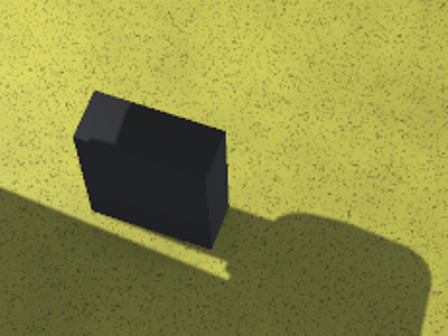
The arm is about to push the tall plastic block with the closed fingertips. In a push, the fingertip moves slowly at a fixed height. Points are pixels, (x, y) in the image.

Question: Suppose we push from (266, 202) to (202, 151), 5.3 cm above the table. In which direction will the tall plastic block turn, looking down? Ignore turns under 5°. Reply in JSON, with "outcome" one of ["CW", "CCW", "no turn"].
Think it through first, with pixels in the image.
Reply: In the image, it goes mostly left.
The center of mass is at (155, 173). Projected to the push's height, it's at (153, 163).
The push's line passes above the center of mass.
Pushing left, above the center of mass, turns it counterclockwise.
Answer: {"outcome": "CCW"}
